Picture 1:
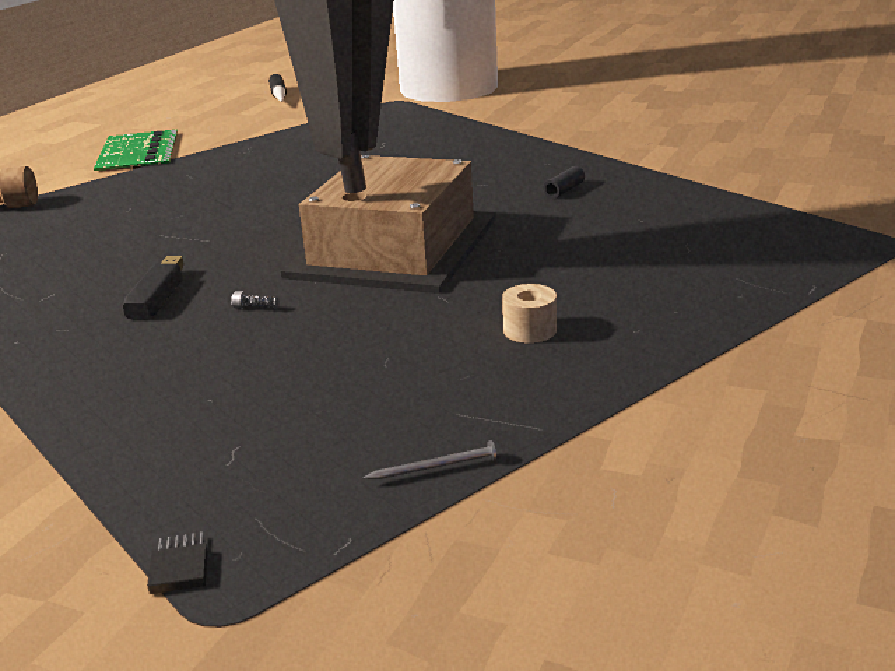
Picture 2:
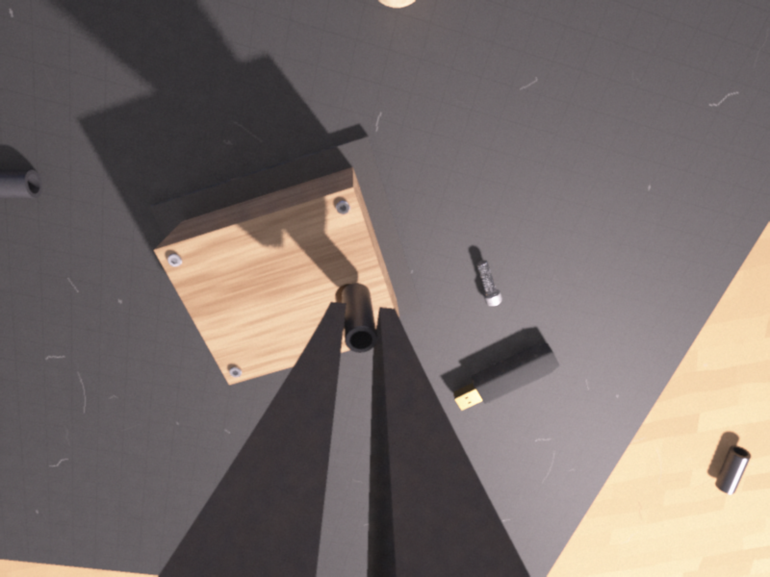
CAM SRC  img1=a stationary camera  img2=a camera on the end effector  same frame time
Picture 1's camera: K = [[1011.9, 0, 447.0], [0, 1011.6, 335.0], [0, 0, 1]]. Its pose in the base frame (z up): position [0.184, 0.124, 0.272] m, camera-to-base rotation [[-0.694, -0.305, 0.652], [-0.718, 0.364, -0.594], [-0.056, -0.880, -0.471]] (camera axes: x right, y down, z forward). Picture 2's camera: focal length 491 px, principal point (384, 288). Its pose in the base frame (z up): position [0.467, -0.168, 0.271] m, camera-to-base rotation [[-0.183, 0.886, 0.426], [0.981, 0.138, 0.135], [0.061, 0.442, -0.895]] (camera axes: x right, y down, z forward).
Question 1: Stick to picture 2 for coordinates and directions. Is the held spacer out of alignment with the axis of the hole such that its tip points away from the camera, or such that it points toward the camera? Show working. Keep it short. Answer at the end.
If it were straight, the held spacer would be seen about 27° from end-on
It's seen about 31° from end-on
Its tail end leans 31 - 27 = 4° away from the camera, so its tip points toward the camera
=> Toward
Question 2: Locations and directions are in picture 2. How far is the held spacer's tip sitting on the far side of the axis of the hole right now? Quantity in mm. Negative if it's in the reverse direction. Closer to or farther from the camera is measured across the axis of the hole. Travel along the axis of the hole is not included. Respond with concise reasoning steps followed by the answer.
Picture 2: tip at (356, 295), hole at (350, 297)
Picture 1: tip at (355, 189), hole at (354, 196)
Let g be the gap along the axis, d the offset away from picture 2's camera, and s the offset to the right in picture 2
s ≈ 2.3 mm
In picture 2 it looks -0.8 mm out along the axis: 0.46 g + 0.89 d - 0.01 s = -0.8
In picture 1 it looks 3.5 mm out along the axis: 0.94 g + 0.23 d - 0.25 s = 3.5
Solving: g = 5.2 mm, d = -3.6 mm
=> -3.6
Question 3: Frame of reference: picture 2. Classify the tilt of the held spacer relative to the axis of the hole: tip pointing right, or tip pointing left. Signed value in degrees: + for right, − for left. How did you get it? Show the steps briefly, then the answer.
Tip at (356, 295)
20 mm back along its center line: (359, 326)
If it were straight, that would be at (356, 322)
The difference has a component of 2.8 px right
At about 3.01 px/mm, that's 2.8 / 3.01 = 0.9 mm
Its tail end leans asin(0.9 / 20) = 3° that way, so its tip points left
=> -3
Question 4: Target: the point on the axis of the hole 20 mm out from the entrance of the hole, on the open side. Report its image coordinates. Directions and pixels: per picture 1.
(350, 156)
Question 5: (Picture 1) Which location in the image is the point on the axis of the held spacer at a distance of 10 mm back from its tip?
(351, 169)
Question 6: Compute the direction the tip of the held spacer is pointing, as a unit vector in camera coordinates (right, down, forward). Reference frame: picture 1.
[0.14, 0.87, 0.47]
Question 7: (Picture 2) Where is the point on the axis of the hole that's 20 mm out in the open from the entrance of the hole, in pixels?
(349, 324)
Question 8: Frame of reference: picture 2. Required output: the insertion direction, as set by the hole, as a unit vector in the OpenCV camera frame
[-0.06, -0.44, 0.89]
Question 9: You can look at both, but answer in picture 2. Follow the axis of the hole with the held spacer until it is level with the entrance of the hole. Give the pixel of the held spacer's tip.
(356, 289)
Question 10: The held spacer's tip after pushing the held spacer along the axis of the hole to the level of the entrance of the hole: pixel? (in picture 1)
(356, 199)
